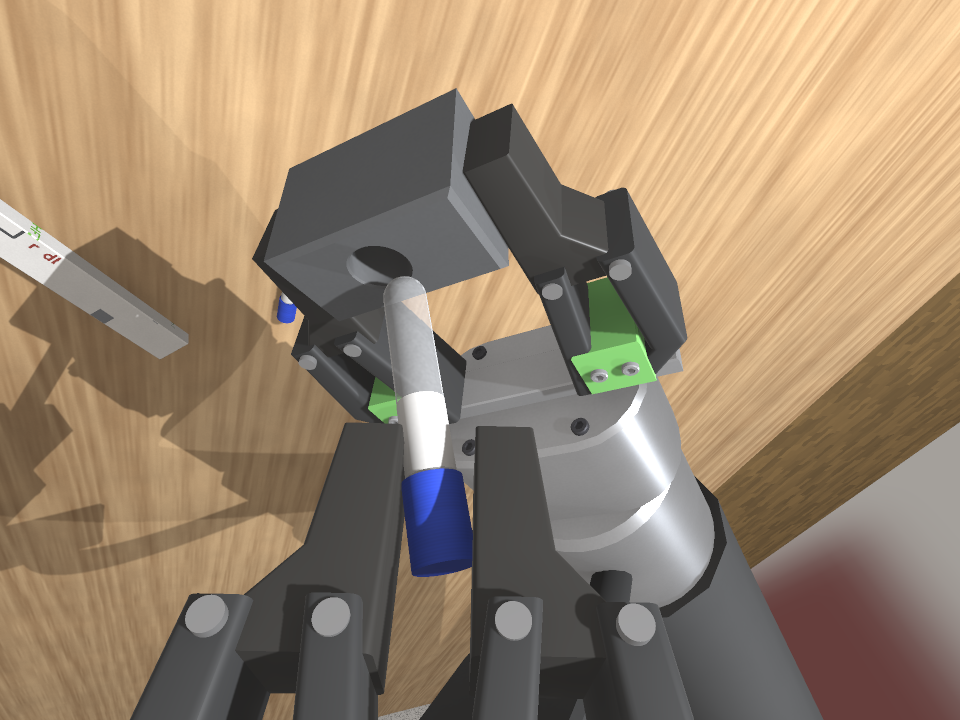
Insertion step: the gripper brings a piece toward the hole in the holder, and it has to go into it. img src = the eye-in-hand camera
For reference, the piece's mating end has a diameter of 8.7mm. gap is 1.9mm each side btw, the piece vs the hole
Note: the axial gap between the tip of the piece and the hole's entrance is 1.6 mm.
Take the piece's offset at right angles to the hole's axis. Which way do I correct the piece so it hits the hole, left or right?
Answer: left
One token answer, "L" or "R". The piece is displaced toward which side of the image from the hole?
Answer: R
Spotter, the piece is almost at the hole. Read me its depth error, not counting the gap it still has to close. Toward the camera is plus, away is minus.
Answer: -1 mm
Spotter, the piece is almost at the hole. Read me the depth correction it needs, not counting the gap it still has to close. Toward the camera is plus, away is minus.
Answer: +1 mm
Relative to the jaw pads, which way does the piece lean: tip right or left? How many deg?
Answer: 11° left
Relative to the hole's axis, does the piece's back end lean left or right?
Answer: right
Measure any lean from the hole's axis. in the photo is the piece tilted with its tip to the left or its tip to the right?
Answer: left
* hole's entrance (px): [379, 268]
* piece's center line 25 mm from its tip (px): [418, 387]
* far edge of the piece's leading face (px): [401, 287]
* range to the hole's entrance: 12.1 cm
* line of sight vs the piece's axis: 51°
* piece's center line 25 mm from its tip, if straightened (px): [390, 388]
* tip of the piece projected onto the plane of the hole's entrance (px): [403, 275]
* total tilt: 11°
